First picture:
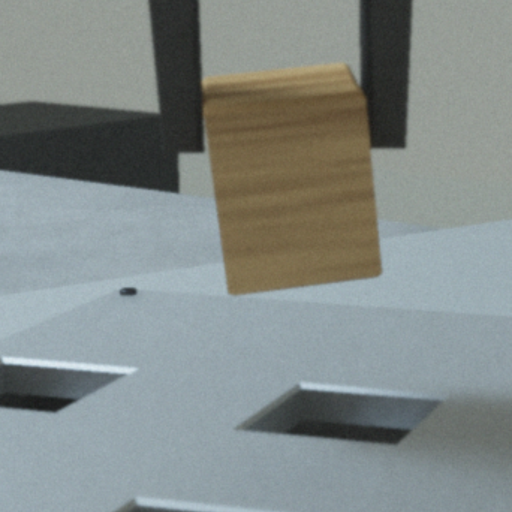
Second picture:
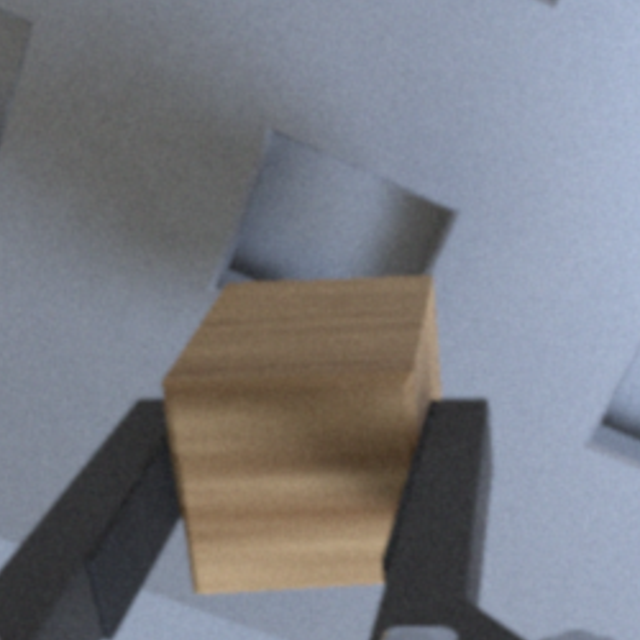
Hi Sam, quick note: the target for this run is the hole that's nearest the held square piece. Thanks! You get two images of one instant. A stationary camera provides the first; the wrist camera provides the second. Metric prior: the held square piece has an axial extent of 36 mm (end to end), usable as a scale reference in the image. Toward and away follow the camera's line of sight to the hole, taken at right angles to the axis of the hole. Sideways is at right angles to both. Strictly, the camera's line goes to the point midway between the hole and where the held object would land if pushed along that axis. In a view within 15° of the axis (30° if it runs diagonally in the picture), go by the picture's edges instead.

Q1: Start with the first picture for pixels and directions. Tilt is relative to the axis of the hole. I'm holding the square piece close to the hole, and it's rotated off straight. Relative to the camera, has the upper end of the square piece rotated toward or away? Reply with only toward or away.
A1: toward
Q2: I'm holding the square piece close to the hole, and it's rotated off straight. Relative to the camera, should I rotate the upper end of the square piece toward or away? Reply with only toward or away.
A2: away
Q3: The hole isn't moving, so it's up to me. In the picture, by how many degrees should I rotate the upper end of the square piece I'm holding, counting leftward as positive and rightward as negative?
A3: -5°
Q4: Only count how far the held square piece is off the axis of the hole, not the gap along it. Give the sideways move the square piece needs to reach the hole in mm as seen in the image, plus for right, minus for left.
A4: +8 mm
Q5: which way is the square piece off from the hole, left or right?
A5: left
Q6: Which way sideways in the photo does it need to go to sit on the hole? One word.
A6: right
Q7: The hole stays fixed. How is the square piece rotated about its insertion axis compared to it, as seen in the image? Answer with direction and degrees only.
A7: counterclockwise 26 degrees
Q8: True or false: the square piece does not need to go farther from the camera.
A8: True
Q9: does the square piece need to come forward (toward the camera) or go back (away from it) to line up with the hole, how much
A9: forward, 5 mm
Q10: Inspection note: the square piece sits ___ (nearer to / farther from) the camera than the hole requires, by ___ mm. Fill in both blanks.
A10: Farther from, 5 mm
